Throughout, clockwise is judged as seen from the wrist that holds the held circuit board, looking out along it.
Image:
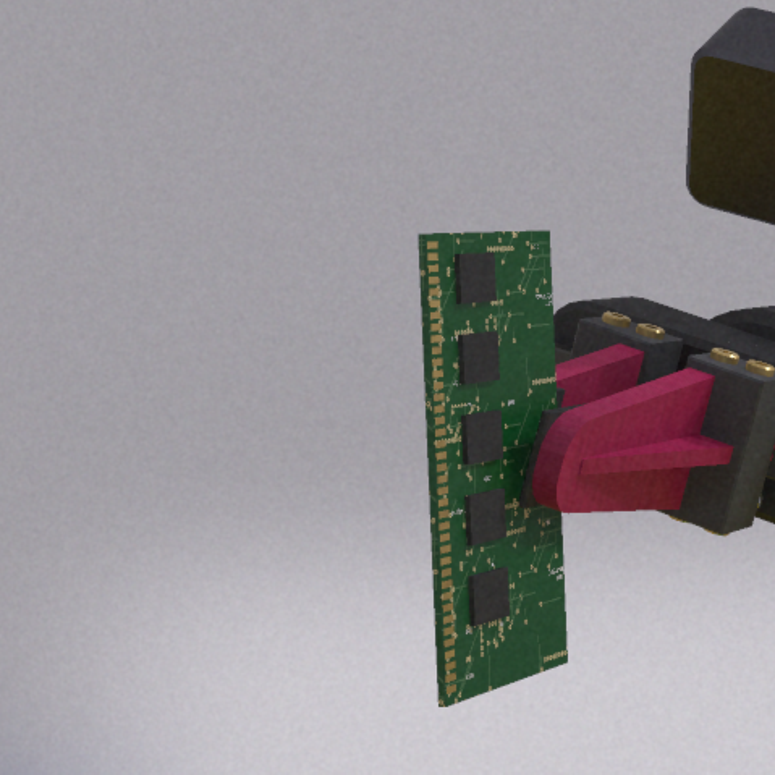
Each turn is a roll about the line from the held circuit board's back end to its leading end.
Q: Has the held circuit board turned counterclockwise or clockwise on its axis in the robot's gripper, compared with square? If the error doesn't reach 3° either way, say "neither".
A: clockwise

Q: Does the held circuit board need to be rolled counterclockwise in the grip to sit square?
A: yes
